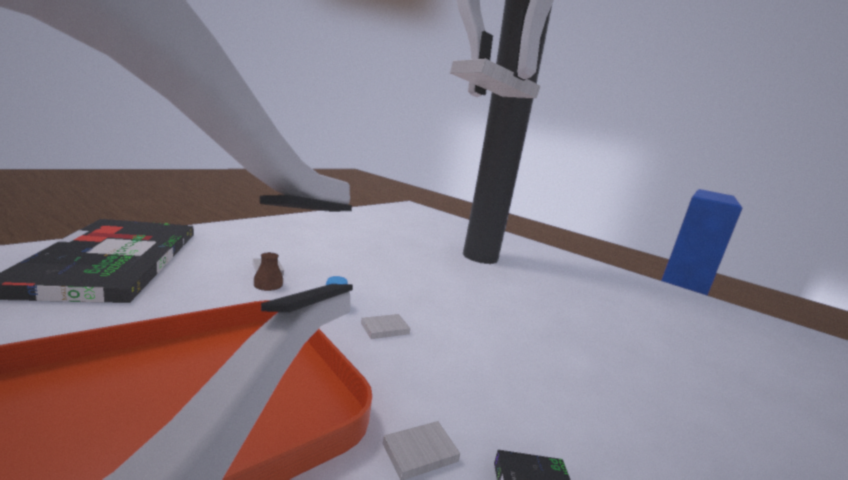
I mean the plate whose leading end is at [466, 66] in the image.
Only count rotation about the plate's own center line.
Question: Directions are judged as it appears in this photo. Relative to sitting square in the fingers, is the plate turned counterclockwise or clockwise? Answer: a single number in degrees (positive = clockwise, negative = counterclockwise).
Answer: 16
